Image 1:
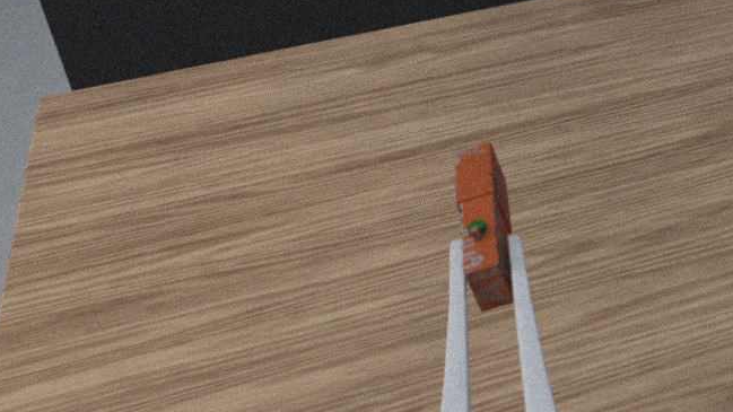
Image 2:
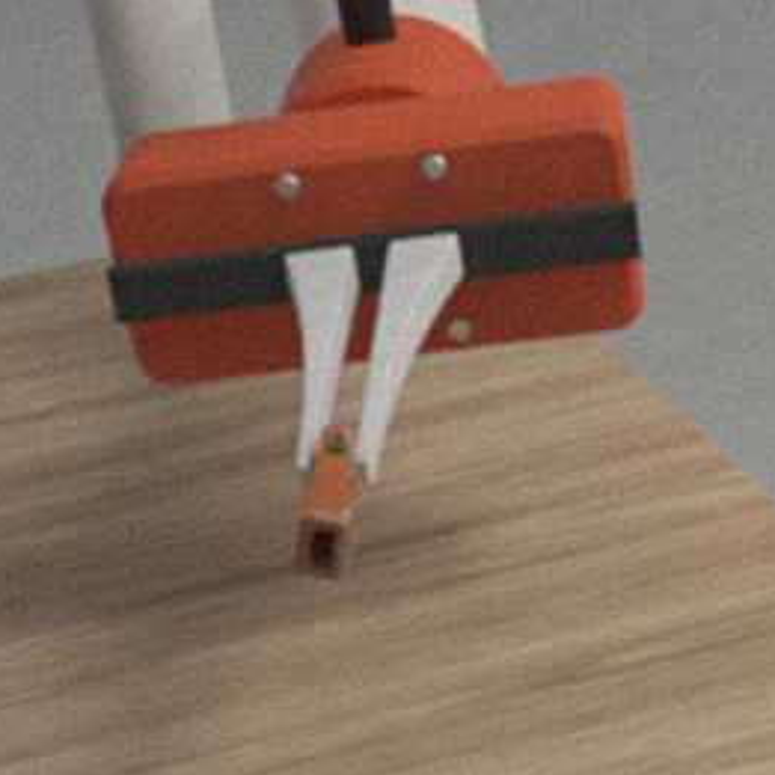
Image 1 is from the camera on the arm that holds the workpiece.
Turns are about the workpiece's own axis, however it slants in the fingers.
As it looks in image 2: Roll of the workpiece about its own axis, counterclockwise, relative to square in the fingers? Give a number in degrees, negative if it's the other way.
-16
